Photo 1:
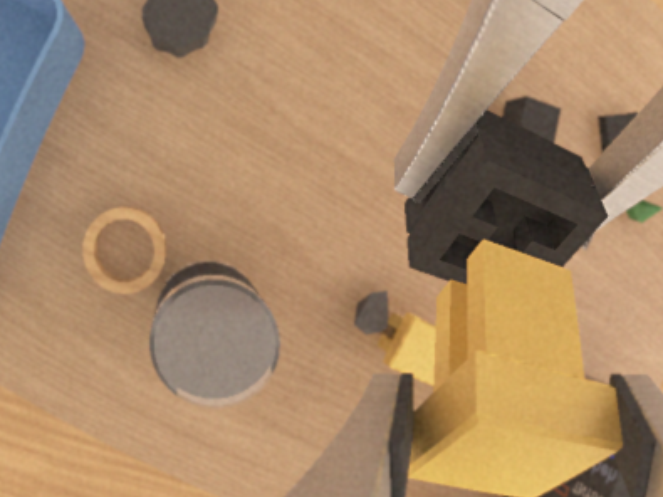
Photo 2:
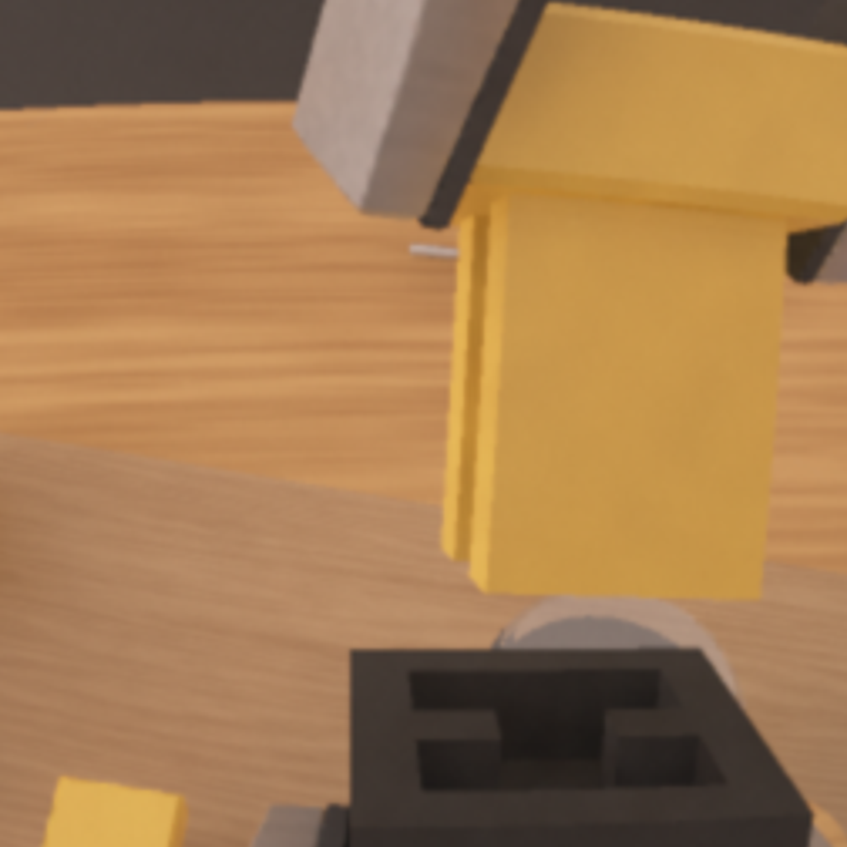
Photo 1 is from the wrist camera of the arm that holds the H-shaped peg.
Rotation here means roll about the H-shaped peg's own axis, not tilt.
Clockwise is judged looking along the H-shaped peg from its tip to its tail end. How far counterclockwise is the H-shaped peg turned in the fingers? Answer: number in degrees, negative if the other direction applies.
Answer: +26
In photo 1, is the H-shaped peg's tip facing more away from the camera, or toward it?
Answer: Away
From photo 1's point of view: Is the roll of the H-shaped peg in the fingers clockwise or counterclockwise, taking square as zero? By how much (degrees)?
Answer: Clockwise, 26°
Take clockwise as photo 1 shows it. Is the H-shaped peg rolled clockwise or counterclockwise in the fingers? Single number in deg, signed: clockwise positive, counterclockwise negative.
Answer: +26
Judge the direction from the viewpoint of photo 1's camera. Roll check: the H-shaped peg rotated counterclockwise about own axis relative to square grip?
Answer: No
